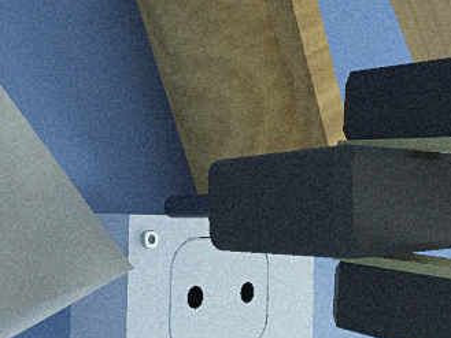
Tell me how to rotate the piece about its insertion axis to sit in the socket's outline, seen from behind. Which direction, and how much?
Clockwise, 2 degrees
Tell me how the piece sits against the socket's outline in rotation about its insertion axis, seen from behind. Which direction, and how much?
Counterclockwise, 2 degrees
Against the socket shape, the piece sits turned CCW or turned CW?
CCW
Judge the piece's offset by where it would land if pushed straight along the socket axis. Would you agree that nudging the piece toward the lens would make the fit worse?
Yes
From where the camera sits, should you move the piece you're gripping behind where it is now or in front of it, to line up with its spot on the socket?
Behind
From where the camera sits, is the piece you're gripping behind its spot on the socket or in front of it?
In front
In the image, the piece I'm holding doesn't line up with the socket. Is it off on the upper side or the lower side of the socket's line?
upper
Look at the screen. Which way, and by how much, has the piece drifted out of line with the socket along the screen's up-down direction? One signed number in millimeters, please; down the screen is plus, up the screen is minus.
-19 mm
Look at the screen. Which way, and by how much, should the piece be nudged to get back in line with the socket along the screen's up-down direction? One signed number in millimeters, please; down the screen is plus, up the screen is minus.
+19 mm
